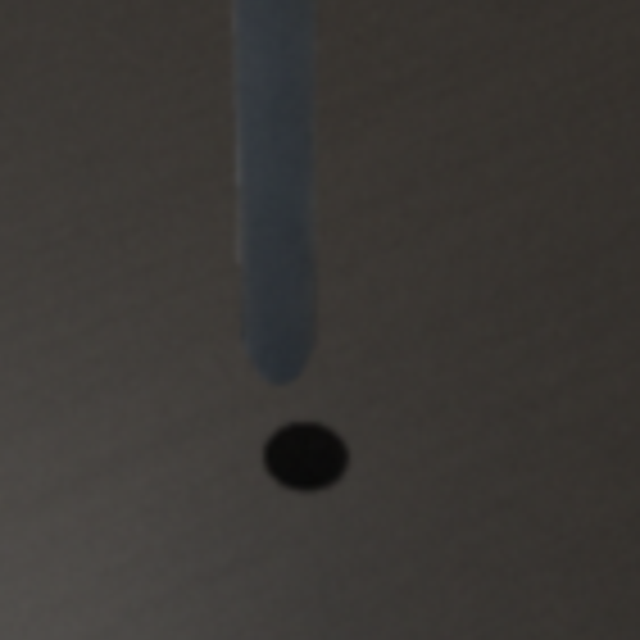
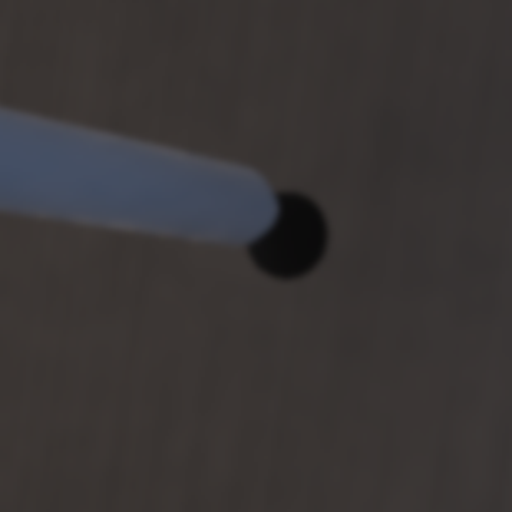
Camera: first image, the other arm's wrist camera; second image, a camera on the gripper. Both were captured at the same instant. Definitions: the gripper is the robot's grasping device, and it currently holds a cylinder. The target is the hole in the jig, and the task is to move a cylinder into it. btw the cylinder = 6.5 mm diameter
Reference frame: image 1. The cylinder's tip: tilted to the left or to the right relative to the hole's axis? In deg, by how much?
right, 3°
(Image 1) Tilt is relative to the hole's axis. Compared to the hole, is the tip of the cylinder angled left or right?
Right.
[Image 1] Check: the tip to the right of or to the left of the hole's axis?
left
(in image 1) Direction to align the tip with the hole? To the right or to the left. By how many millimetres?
right, 2.8 mm
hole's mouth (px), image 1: [305, 456]
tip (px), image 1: [279, 365]
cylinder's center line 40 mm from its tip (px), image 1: [275, 49]
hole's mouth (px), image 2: [286, 235]
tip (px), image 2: [252, 209]
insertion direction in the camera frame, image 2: [0.52, 0.04, 0.85]
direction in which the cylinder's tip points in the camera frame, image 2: [0.48, 0.06, 0.87]
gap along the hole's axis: 12.6 mm
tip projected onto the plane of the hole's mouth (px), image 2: [311, 215]
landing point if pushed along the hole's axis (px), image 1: [274, 449]
